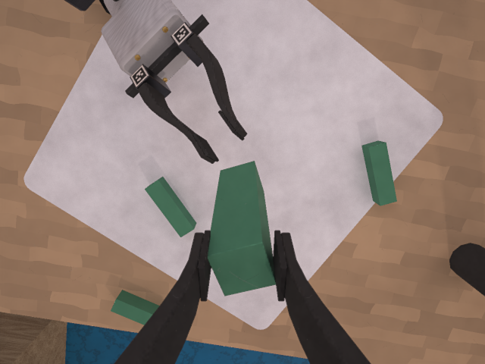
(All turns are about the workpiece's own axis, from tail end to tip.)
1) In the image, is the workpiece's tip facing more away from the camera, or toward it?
Away
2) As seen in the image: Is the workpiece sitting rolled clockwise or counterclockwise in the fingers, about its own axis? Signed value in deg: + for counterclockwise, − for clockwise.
17
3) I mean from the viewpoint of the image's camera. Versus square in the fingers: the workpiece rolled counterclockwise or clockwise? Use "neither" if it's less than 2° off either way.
Counterclockwise
